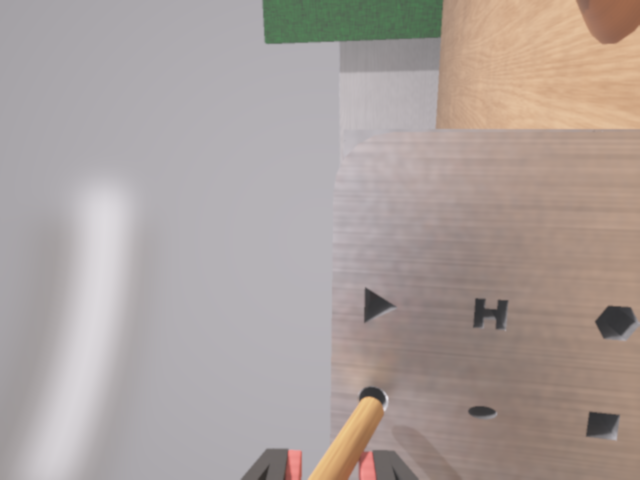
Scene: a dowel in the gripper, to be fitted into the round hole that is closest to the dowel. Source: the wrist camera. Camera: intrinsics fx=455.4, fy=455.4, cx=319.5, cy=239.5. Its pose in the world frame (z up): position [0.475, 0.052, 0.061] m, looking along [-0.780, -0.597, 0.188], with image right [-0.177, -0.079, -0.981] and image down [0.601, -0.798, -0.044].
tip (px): (371, 409)
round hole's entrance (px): (372, 400)
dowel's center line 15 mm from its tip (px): (343, 454)
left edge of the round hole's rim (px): (358, 397)
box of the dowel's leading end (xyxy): [359, 397, 384, 421]
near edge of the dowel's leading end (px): (373, 397)
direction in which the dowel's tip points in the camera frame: [0.41, -0.18, 0.89]
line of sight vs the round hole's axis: 30°
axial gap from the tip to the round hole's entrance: 3 mm
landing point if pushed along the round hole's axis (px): (372, 400)

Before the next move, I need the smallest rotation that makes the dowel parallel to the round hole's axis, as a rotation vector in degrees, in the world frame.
[-6, 12, 0]

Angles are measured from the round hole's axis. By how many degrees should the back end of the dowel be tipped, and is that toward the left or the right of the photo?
13°, toward the right.

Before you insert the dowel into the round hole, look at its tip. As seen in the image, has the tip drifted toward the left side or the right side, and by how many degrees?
The right side, 13 degrees

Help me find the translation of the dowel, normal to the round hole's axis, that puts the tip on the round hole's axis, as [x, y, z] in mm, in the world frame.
[0.0, 0.0, 0.1]

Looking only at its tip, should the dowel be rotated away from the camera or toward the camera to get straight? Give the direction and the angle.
Away from the camera, 2°

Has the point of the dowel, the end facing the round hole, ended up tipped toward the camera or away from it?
Toward the camera
